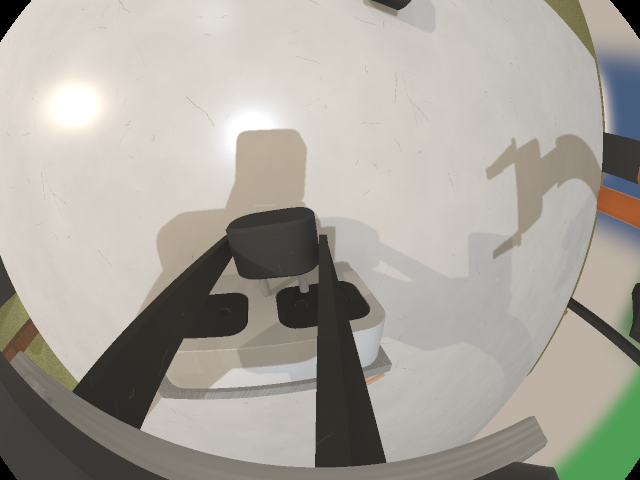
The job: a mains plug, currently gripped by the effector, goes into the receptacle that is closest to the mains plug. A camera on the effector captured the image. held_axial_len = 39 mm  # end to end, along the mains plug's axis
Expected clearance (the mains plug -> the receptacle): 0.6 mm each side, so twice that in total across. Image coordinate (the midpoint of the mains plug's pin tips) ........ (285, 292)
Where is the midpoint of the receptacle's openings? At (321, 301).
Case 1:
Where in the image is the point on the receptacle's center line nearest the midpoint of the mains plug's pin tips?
(321, 298)

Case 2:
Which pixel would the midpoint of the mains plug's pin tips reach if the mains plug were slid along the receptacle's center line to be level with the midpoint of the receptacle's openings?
(285, 295)

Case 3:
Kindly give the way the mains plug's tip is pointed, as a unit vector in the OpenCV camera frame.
[0.12, 0.90, 0.41]

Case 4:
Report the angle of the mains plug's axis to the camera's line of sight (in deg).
57°

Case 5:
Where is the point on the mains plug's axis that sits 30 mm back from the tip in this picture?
(272, 235)

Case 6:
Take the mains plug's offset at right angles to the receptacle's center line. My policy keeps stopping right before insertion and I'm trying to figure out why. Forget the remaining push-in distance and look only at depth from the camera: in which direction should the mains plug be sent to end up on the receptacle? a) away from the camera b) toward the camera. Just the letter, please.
b

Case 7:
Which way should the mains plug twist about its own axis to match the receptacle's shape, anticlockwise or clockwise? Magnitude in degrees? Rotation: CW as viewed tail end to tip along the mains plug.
Anticlockwise, 13°

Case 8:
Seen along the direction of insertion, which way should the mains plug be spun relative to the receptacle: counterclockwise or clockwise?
It should be spun counterclockwise.

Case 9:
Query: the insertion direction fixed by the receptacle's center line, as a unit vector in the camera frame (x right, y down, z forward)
[0.00, 0.92, 0.39]

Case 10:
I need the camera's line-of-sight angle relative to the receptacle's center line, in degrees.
54°

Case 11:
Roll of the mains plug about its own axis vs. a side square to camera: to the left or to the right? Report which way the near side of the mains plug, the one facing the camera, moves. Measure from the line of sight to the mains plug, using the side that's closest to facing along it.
Left

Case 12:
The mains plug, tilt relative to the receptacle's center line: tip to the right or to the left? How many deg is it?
Right, 7°

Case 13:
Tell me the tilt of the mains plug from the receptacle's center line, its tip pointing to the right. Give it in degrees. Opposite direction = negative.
7

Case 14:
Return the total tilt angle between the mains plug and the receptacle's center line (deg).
7°

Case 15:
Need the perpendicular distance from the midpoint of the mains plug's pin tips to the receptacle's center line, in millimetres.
17.8 mm
